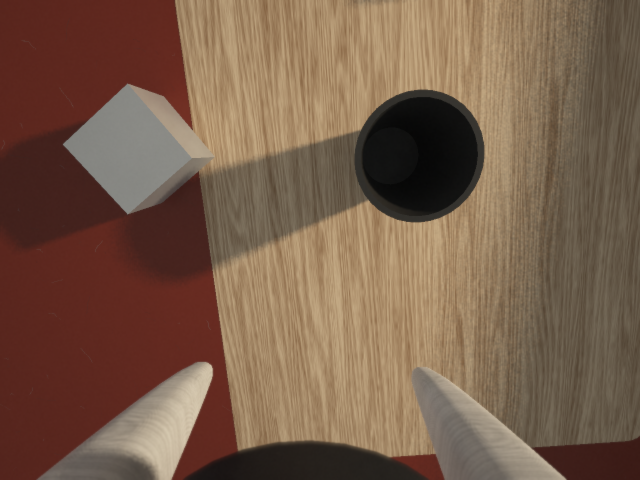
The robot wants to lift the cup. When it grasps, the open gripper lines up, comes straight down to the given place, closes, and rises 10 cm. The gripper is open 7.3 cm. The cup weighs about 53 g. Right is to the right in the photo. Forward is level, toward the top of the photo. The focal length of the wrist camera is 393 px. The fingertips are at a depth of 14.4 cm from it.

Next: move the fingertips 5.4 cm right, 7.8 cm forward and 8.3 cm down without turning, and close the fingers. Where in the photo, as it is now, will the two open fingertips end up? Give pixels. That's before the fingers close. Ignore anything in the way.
(347, 152) and (485, 156)

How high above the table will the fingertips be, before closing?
8.3 cm

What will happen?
It's held firmly, and lifts cleanly.

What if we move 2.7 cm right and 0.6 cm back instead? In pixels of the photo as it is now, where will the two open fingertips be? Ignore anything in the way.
(286, 385) and (483, 389)

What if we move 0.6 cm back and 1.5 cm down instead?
(223, 365) and (402, 369)
